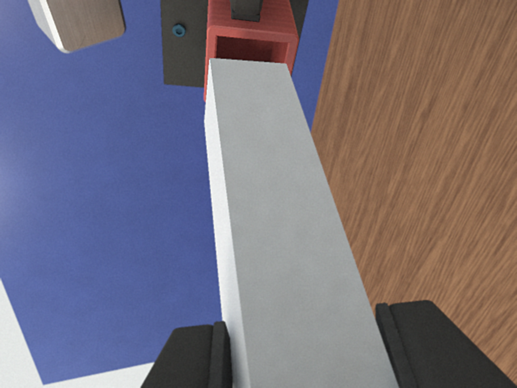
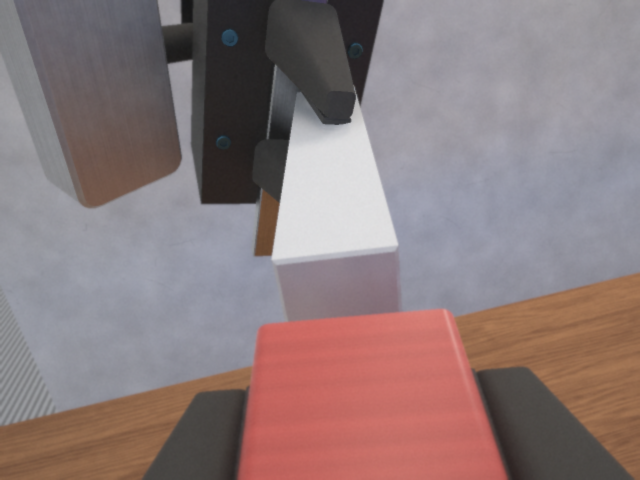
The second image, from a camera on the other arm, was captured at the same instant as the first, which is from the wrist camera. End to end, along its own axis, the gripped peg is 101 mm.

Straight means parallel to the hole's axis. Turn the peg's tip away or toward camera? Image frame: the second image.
away

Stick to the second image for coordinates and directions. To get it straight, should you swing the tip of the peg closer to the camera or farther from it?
farther

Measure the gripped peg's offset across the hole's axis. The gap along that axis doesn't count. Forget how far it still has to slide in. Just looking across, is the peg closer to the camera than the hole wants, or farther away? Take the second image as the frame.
closer

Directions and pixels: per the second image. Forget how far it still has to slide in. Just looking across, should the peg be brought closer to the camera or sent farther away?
farther away

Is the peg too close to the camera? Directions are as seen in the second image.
Yes.

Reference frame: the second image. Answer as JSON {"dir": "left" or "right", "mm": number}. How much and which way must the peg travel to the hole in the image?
{"dir": "right", "mm": 1.6}

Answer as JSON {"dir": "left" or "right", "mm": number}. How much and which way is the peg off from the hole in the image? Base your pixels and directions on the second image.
{"dir": "left", "mm": 1.6}
